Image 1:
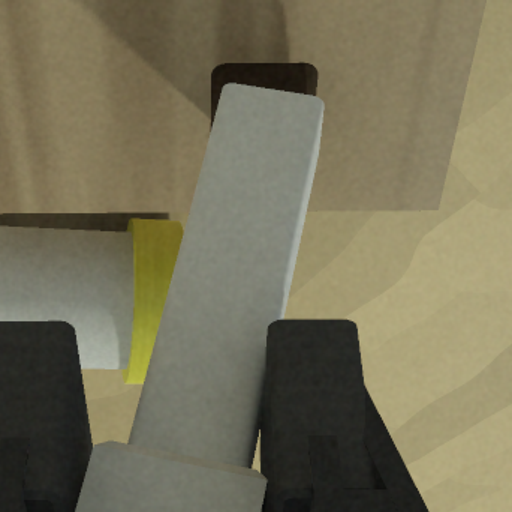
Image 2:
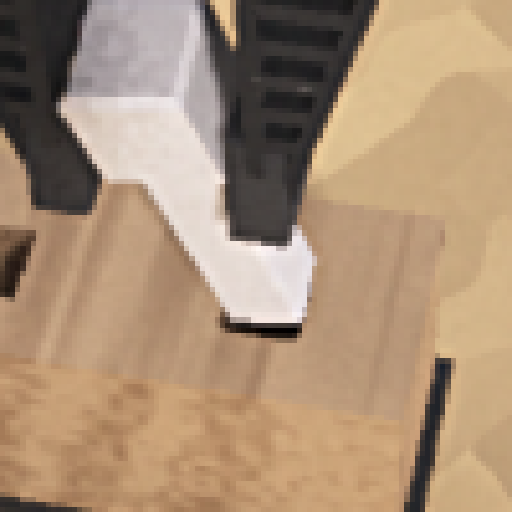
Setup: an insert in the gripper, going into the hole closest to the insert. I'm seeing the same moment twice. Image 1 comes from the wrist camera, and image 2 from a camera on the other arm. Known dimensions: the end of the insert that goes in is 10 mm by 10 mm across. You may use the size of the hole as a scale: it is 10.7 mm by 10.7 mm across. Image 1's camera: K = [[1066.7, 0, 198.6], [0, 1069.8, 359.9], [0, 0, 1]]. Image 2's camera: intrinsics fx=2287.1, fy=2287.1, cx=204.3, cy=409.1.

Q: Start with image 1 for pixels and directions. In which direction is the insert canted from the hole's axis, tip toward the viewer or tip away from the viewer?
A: toward
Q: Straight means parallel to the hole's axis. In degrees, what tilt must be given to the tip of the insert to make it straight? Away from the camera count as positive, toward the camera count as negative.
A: +12°
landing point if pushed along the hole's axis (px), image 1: (270, 102)
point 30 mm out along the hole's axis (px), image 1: (277, 332)
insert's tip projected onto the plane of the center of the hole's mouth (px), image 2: (272, 301)
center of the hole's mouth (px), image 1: (262, 106)
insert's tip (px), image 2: (271, 286)
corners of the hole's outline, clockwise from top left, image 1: (210, 63), (319, 62), (311, 147), (210, 147)
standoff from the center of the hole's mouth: 3.1 mm
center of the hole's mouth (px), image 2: (265, 303)
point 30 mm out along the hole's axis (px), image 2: (263, 146)
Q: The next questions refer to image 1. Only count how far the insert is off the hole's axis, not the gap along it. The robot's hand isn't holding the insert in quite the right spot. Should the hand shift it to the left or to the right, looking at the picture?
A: It should shift it to the left.
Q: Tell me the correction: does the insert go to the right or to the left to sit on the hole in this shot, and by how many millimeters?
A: To the left, 0.8 millimeters
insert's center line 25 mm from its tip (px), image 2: (214, 190)
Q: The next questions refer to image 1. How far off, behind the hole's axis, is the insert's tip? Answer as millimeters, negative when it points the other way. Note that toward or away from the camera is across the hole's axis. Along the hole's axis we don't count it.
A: -0.4
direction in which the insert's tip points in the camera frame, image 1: [0.22, -0.88, 0.41]
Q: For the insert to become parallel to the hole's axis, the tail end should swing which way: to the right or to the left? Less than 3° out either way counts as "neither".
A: right
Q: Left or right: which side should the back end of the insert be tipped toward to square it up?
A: Right
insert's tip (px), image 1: (271, 122)
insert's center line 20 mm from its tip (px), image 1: (230, 294)
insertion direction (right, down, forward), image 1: [0.00, -0.78, 0.62]
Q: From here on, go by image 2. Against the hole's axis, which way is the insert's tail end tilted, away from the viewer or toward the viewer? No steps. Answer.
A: toward
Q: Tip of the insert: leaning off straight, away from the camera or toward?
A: Away
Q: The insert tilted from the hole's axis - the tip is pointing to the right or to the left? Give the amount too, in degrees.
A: 15° right
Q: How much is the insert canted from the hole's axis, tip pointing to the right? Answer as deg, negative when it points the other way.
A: 15
